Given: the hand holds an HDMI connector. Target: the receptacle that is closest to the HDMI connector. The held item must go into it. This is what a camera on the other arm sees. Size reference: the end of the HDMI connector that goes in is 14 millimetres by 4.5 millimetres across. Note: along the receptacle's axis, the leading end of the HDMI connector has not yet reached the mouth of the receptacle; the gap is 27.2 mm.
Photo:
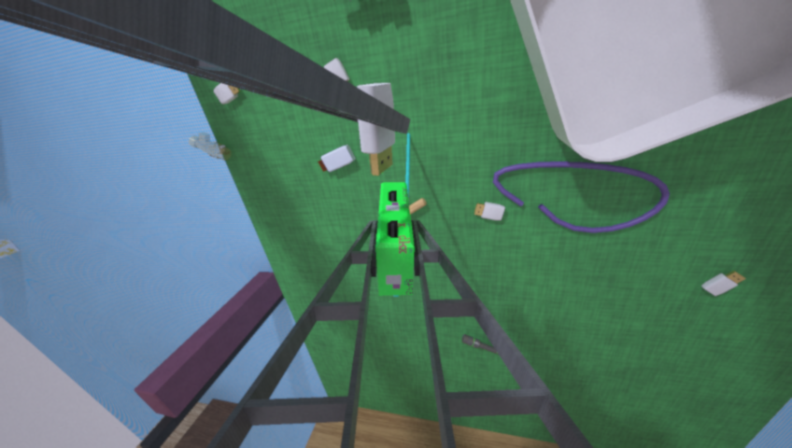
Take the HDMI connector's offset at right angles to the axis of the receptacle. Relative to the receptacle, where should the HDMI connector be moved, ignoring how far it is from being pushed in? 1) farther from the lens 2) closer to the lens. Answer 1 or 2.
2
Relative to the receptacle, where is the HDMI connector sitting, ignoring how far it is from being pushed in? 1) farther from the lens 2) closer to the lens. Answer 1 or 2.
1
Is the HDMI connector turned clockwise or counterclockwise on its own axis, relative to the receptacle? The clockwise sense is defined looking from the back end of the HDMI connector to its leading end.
Clockwise
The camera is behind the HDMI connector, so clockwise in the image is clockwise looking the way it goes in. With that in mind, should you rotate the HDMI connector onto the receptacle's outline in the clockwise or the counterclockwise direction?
Rotate it in the counterclockwise direction.
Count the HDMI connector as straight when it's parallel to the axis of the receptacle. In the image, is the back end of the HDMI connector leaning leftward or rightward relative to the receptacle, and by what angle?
Leftward, 2°
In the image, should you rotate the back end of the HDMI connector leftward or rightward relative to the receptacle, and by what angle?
Rightward, 2°
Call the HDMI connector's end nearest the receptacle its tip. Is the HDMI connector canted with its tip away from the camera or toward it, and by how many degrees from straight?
Tip toward the camera, 2°
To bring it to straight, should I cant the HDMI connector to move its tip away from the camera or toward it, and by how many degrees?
Tip away from the camera, 2°
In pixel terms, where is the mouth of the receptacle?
[392, 228]
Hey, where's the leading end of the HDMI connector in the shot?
[381, 169]
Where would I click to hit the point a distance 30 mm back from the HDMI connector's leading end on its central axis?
[374, 87]
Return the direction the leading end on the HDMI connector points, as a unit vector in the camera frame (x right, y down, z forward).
[0.03, 0.87, 0.49]
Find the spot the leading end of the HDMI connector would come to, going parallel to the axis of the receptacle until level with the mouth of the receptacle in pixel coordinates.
[383, 226]
